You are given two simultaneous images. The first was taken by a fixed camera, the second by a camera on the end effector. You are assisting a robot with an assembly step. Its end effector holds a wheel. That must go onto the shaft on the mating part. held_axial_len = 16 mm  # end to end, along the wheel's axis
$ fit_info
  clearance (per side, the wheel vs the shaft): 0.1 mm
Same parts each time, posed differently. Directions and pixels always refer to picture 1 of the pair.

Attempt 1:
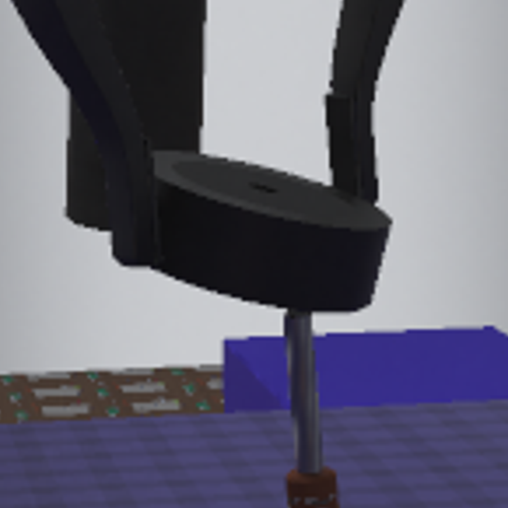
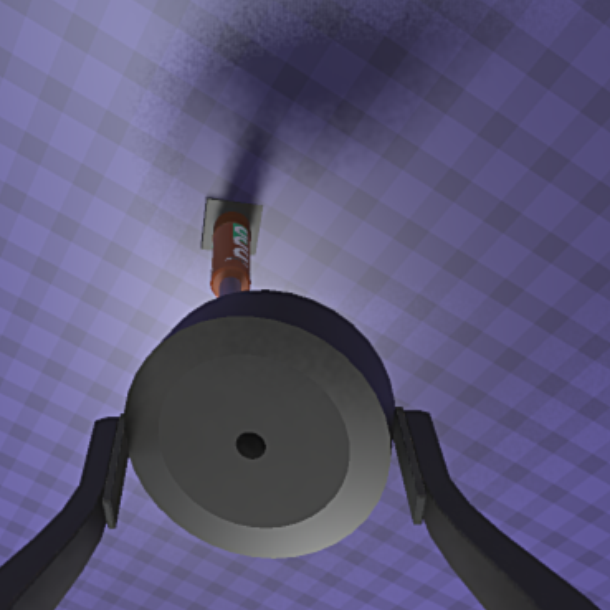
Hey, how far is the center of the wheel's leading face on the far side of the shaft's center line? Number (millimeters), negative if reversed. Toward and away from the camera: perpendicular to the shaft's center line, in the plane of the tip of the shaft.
-1.4
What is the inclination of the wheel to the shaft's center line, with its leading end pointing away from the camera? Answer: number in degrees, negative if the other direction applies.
1
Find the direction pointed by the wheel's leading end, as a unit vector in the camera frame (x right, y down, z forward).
[-0.23, 0.97, 0.10]

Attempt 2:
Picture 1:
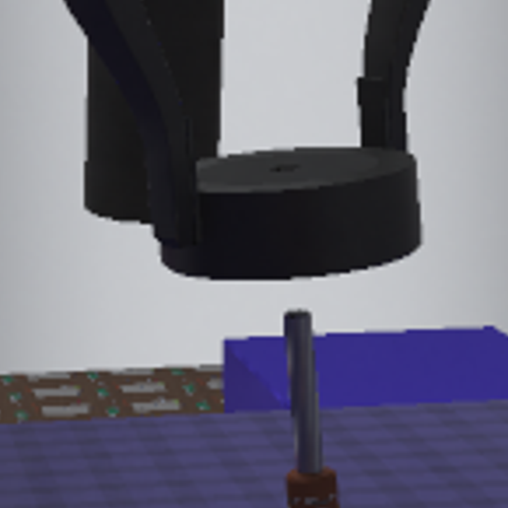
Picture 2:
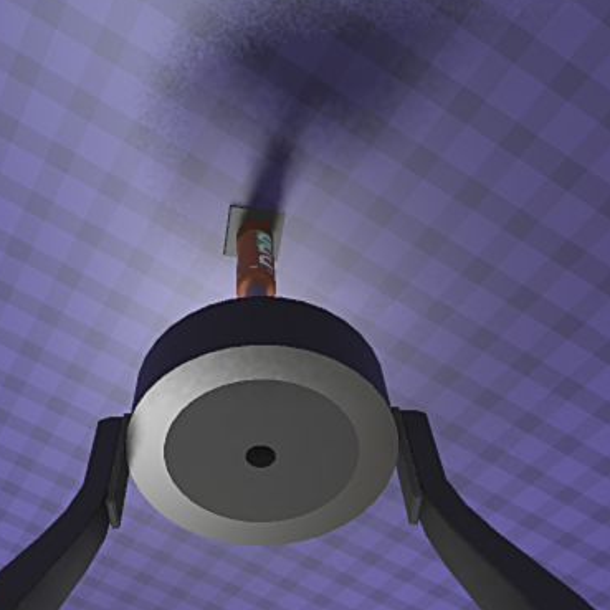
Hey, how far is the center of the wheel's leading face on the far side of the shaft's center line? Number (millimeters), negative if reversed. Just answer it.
0.1
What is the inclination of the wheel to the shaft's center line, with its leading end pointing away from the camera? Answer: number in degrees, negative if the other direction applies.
0
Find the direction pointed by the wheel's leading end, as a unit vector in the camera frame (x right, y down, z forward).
[0.09, 0.99, 0.07]

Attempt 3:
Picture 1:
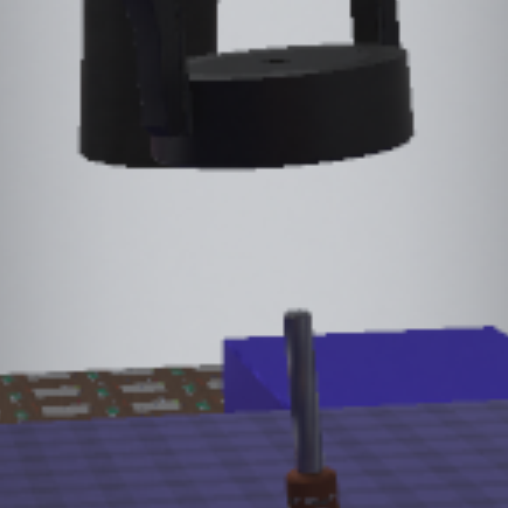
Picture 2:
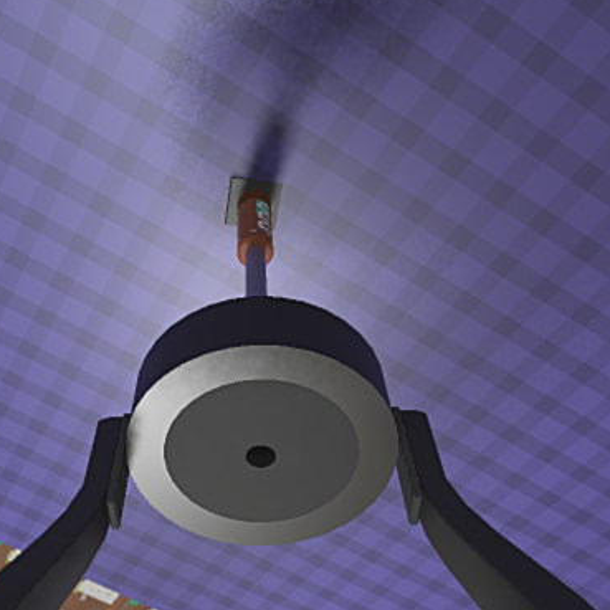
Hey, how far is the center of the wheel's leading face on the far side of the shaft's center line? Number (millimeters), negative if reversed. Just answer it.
0.0
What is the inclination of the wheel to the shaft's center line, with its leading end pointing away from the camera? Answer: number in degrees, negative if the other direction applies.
0
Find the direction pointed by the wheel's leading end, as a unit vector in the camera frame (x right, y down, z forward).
[0.09, 0.99, 0.07]

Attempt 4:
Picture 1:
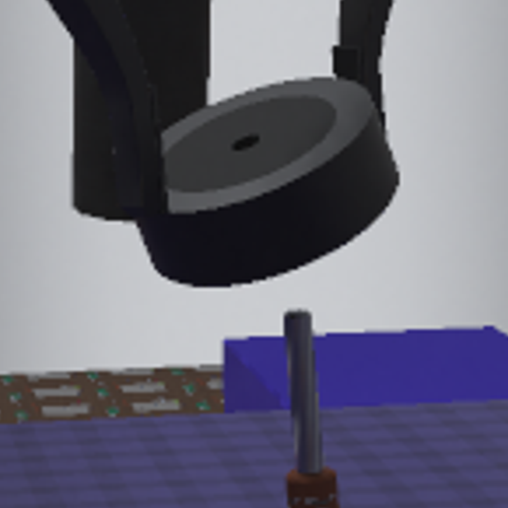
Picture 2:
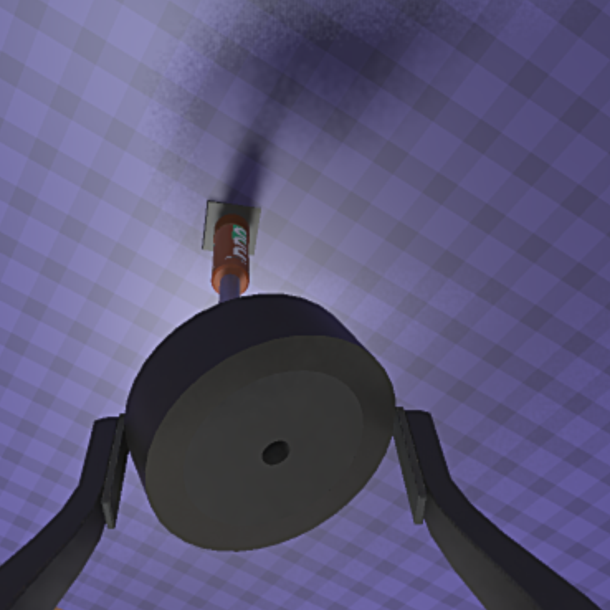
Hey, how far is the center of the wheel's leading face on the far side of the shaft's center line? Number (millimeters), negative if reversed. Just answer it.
-2.2
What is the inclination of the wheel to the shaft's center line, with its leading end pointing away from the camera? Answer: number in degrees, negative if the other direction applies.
15
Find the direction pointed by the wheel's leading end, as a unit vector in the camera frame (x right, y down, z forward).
[0.36, 0.89, 0.30]
